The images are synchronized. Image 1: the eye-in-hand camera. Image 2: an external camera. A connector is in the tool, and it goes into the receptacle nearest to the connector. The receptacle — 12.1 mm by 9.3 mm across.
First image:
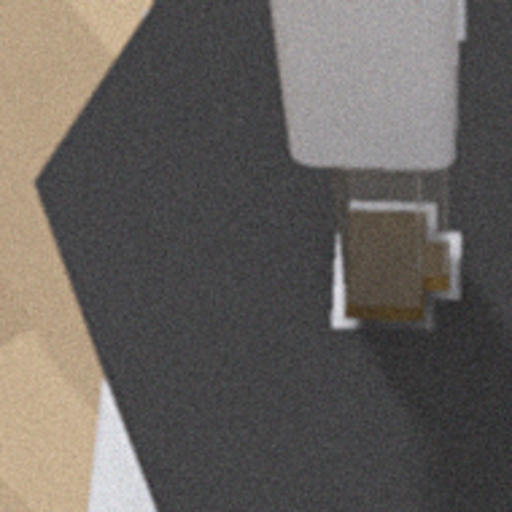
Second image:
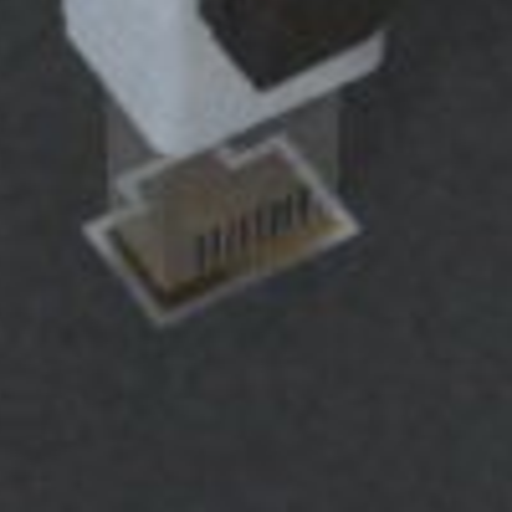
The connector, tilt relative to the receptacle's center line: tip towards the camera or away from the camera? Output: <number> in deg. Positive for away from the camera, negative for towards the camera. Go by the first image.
0.3
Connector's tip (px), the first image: (385,254)
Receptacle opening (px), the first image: (385,264)
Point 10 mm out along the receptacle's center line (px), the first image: (379,167)
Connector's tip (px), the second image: (222,216)
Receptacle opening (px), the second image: (221,229)
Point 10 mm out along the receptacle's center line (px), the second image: (221,120)
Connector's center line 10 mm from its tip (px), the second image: (223,105)
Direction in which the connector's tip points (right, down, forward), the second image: [-0.07, 0.72, 0.69]
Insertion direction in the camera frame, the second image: [-0.07, 0.71, 0.70]
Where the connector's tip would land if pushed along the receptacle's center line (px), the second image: (222,229)
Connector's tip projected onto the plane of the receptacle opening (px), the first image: (385,265)
